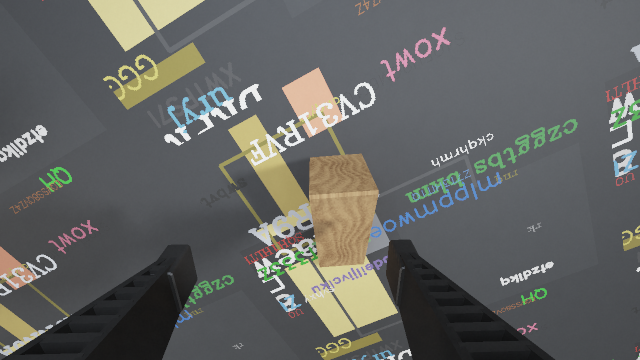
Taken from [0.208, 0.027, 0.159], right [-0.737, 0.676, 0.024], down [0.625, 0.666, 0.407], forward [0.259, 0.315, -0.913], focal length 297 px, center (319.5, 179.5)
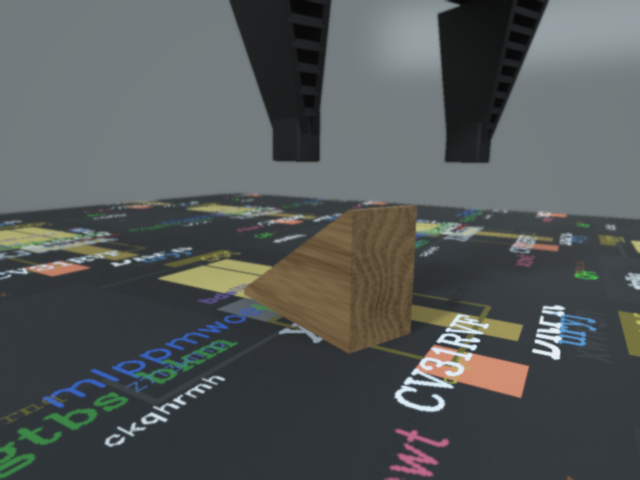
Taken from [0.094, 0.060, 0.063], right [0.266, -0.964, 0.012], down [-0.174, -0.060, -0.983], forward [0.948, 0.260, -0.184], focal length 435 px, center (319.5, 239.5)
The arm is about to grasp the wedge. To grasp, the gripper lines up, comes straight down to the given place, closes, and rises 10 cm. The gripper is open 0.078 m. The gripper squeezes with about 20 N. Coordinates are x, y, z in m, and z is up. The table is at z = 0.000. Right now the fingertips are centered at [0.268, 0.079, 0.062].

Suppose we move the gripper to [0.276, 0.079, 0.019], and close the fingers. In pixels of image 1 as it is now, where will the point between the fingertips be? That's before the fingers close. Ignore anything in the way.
[286, 217]

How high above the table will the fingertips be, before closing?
0.019 m

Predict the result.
A finger hits the wedge on the way in.

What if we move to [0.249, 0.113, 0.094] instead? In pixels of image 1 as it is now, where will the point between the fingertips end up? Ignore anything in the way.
[400, 354]

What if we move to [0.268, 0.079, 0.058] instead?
[291, 254]

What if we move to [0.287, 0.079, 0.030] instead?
[269, 240]

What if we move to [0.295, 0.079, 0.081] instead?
[235, 335]

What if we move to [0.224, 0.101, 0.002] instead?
[380, 172]

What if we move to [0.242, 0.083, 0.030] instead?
[340, 192]

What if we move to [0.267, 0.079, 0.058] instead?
[293, 252]
